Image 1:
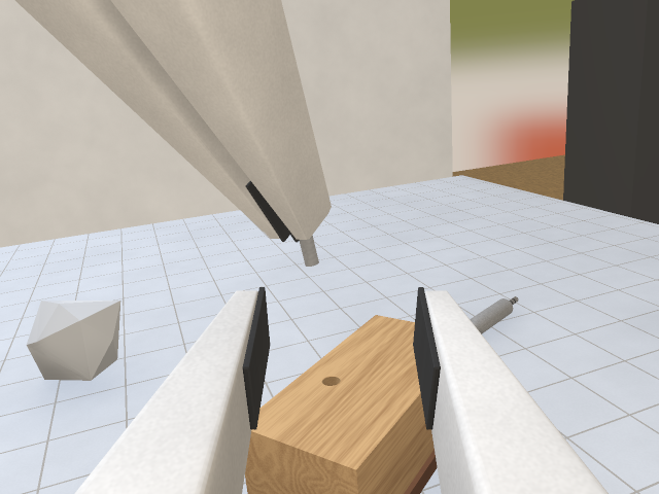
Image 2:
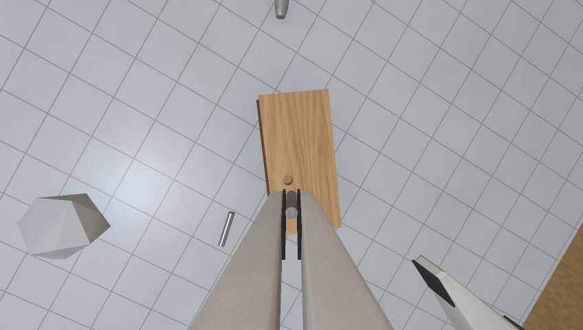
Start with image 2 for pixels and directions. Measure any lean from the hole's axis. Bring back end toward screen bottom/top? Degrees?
Toward screen top, 4.6°
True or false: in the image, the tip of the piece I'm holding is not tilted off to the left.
True
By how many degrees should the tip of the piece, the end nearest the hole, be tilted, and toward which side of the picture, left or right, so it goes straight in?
6.3° to the left
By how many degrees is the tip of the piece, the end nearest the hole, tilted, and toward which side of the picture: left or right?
6.3° to the right
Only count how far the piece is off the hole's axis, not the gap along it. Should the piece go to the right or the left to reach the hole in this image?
The right
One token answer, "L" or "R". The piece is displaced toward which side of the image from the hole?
L
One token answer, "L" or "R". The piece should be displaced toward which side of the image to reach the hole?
R
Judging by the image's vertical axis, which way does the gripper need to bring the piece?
Up
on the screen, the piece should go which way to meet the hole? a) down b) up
b
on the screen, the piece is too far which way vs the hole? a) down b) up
a
